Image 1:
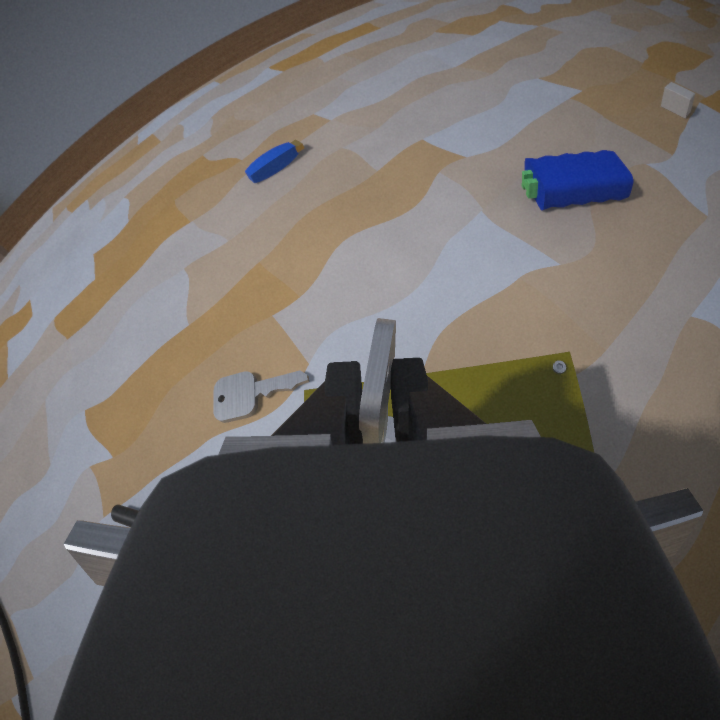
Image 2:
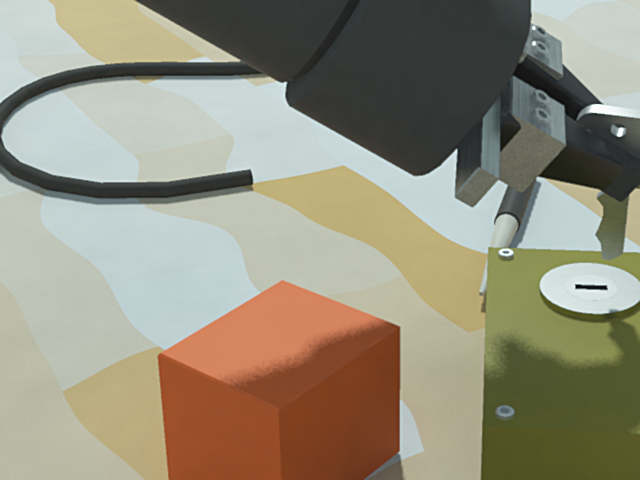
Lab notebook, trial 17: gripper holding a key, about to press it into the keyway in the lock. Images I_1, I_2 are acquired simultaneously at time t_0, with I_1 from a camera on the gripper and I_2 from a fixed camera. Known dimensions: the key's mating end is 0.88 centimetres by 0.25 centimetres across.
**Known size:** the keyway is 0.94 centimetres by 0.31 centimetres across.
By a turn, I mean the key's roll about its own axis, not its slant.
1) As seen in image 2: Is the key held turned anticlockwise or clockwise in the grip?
Clockwise
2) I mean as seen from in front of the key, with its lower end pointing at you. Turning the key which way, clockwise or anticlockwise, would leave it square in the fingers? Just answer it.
Clockwise
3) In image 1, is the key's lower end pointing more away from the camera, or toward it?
Away
